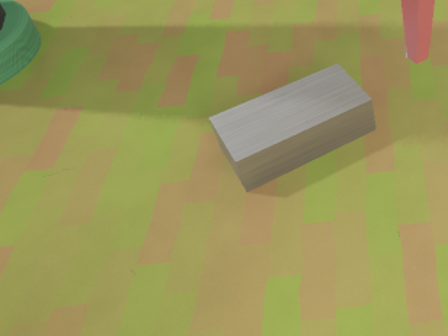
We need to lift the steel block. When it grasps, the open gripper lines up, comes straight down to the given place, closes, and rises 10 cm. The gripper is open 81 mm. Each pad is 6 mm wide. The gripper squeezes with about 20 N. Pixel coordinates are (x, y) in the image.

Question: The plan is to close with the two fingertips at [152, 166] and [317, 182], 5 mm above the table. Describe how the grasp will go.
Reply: It slips out as the fingers close.
